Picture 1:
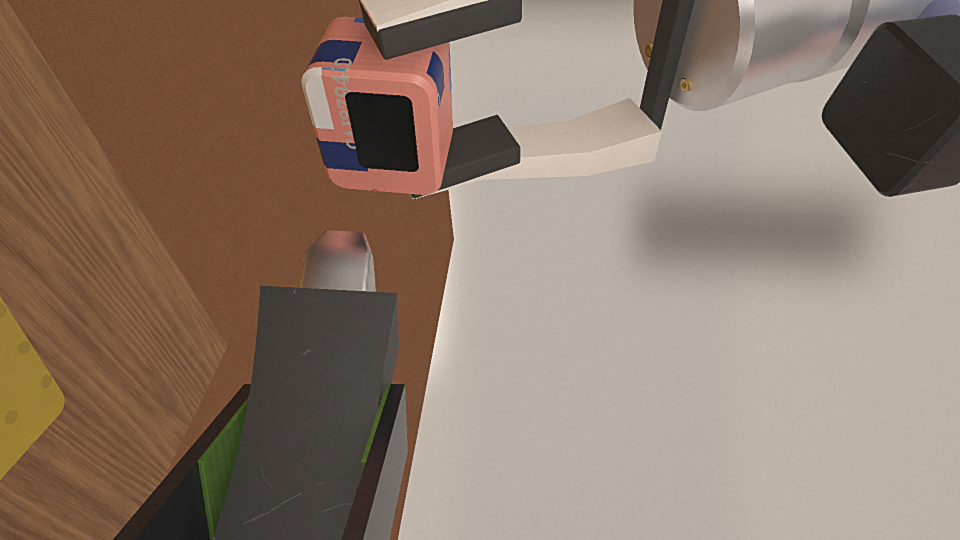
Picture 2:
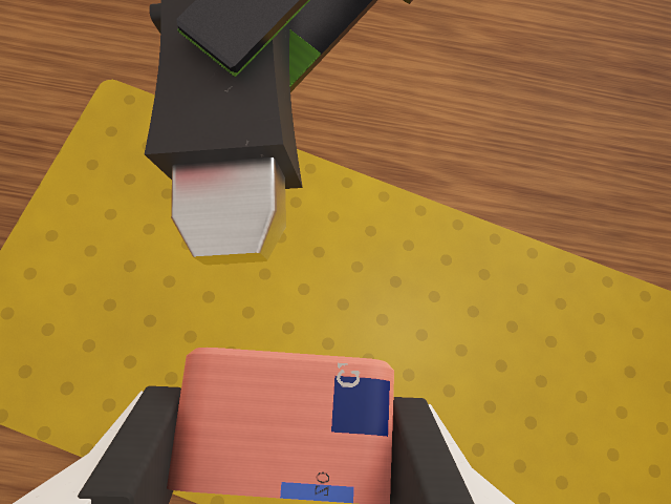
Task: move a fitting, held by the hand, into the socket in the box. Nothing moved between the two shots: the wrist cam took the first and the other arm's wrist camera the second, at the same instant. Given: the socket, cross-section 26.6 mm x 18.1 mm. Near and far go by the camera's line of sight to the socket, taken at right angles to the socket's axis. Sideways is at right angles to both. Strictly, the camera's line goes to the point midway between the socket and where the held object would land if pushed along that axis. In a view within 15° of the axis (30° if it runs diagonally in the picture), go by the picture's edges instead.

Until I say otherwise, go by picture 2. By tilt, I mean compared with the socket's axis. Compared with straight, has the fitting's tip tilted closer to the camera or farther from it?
Farther from the camera.

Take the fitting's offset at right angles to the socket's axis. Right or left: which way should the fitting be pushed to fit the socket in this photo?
It should be pushed to the right.

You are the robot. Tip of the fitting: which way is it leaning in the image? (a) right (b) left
a

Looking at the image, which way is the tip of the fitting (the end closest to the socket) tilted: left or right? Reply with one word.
right

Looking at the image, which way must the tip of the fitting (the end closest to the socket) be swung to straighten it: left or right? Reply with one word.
left

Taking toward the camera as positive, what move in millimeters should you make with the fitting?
10 mm

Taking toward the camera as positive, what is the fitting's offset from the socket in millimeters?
-10 mm
